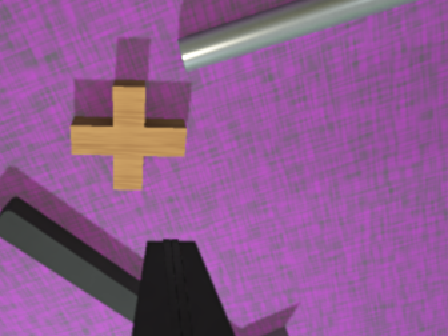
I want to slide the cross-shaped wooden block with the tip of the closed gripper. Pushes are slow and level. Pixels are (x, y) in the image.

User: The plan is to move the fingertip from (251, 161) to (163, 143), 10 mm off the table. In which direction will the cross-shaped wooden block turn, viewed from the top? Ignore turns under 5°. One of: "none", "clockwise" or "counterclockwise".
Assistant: none

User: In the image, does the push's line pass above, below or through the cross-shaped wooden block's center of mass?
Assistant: Through it

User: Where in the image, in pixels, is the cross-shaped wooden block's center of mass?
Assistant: (128, 136)

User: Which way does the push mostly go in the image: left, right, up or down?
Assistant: left
